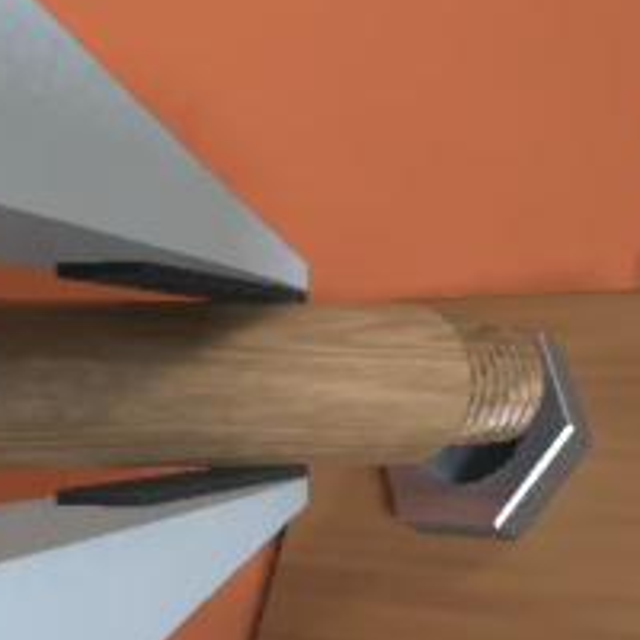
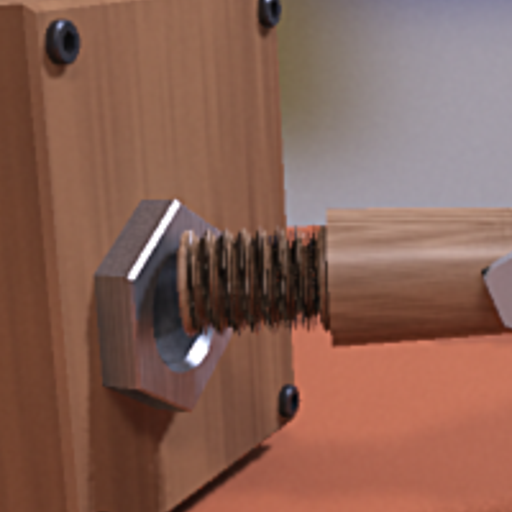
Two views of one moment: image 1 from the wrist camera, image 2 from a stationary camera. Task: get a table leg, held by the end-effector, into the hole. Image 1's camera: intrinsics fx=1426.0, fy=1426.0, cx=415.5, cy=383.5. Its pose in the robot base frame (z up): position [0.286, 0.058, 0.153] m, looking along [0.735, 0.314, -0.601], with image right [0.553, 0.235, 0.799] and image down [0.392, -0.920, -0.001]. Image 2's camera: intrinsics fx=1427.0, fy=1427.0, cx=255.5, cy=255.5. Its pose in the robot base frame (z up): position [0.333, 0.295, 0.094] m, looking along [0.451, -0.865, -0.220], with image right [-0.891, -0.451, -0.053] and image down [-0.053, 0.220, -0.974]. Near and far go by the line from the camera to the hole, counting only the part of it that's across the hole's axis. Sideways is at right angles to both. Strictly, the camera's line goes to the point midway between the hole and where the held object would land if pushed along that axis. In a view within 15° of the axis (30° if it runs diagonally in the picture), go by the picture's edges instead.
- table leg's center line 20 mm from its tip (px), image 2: (322, 278)
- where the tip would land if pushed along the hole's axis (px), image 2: (166, 282)
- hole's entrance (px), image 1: (468, 424)
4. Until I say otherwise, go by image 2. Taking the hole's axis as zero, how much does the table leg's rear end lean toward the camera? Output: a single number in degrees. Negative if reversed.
-22.2
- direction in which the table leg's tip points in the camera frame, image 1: [0.60, 0.00, 0.80]
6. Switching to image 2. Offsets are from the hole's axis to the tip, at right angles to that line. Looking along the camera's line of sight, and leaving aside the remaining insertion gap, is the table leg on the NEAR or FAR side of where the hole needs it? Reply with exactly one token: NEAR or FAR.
NEAR
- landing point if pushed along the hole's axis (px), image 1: (507, 392)
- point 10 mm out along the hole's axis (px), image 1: (429, 397)
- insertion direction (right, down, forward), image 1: [0.55, 0.39, 0.74]
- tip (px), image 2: (184, 284)
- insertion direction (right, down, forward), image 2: [-0.89, -0.05, 0.45]
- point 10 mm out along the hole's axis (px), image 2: (245, 313)
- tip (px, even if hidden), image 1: (496, 383)
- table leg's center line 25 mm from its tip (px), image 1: (383, 383)
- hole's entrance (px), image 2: (185, 308)
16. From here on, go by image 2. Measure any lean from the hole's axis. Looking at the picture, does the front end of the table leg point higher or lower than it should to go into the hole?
lower
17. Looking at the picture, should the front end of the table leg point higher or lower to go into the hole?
higher
